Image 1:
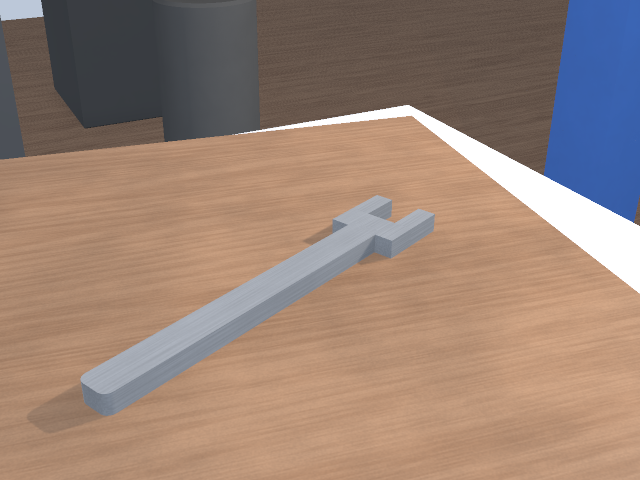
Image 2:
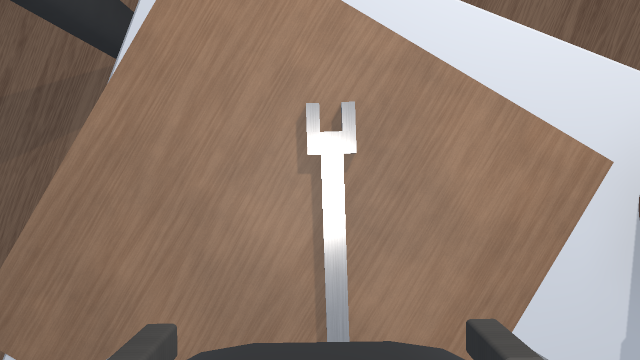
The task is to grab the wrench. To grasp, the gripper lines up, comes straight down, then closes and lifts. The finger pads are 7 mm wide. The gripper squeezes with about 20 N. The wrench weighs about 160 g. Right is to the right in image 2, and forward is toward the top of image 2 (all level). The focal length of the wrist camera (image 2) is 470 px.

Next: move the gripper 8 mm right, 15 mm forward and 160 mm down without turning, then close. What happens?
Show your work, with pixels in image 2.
Open fingertips: (268, 224) and (399, 222)
Their height above the table: 5 mm
Way in: clear.
The fingers overlap it by 3 mm from their tips.
Width at the pads: 13 mm
Once gripped, the pads press on it head-on.
Weight: about 160 g
Center of mass: (334, 223), 0 mm horizontally from the middle of where it's gripped
The pads can hold that.
Answer: It's held firmly, and lifts cleanly.

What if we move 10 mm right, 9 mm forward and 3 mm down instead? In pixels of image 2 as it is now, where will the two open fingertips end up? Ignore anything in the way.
(215, 306) and (497, 302)
